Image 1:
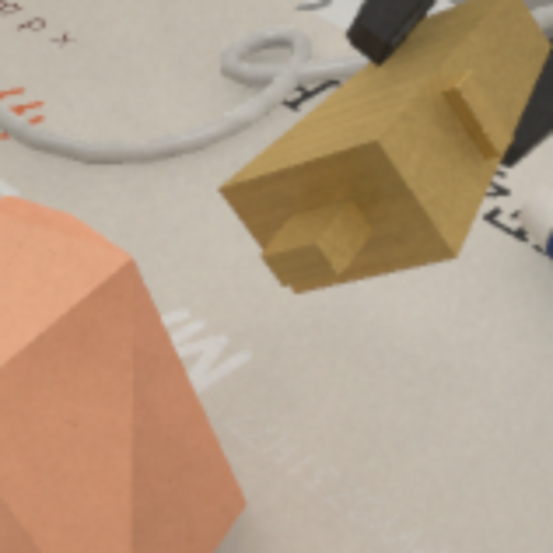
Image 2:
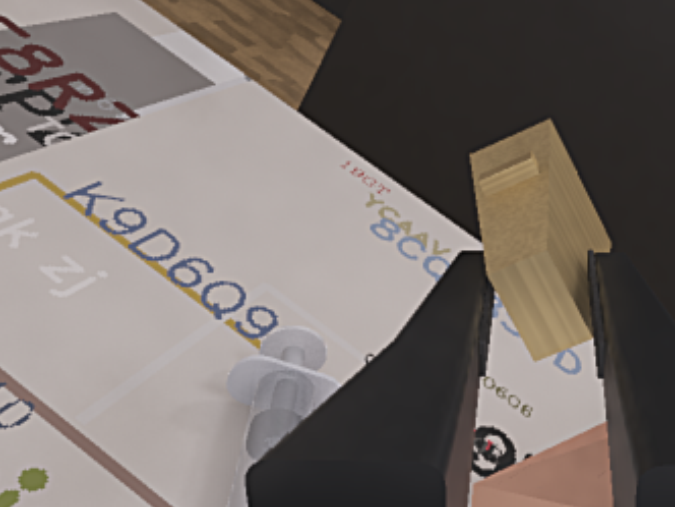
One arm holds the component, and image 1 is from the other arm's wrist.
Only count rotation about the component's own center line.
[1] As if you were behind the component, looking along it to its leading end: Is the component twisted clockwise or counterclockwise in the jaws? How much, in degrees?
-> counterclockwise, 26 degrees
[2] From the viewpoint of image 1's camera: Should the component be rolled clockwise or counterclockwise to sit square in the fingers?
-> counterclockwise
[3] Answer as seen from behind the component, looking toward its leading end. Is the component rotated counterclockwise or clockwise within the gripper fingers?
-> counterclockwise
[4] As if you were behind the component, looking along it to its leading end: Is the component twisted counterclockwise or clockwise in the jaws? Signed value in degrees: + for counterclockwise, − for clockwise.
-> +26
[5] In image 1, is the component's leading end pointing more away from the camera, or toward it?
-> toward
